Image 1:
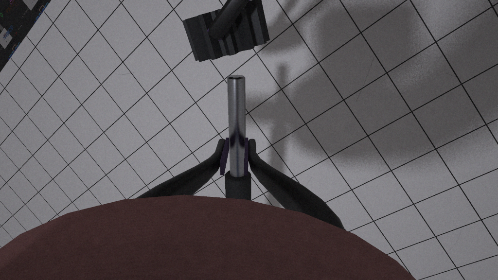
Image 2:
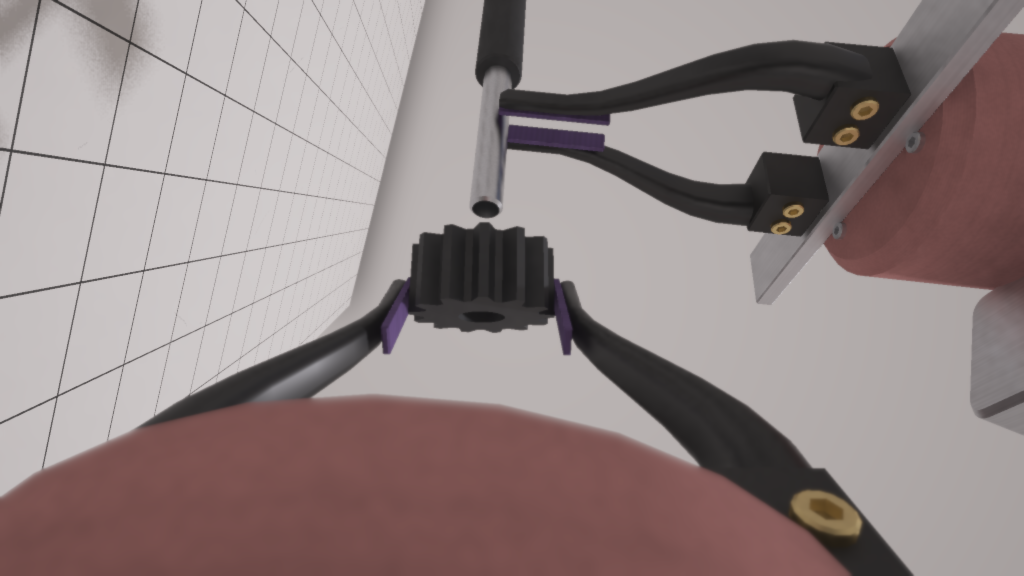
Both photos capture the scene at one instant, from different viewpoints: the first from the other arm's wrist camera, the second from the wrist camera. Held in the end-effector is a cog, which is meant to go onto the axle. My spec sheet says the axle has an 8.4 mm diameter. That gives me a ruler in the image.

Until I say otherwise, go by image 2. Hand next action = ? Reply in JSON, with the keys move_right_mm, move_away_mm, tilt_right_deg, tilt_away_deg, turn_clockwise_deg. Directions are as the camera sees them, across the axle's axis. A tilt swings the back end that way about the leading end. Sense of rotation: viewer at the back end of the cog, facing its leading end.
{"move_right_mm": -0.3, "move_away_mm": -1.4, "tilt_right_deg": -4, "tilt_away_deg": -14, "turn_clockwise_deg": 0}
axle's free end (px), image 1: (236, 76)
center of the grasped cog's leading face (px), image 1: (232, 49)
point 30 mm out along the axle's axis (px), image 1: (234, 3)
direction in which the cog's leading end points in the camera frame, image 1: [0.25, 0.87, 0.42]
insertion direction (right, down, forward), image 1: [0.00, 0.92, 0.39]
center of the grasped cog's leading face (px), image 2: (483, 250)
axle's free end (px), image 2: (485, 209)
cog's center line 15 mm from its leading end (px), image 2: (481, 310)
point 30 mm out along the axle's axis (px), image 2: (476, 314)
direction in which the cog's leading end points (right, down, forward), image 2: [0.01, -0.95, 0.30]
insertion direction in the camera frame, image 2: [0.05, -0.85, 0.53]
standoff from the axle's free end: 11.5 mm
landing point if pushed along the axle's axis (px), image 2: (486, 213)
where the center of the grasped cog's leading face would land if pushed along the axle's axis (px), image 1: (233, 76)
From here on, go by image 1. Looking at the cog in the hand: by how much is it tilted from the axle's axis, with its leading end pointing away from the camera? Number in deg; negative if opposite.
2
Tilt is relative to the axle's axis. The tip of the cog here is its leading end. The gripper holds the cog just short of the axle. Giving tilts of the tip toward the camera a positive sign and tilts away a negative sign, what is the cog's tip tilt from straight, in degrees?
-2°
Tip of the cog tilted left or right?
Right
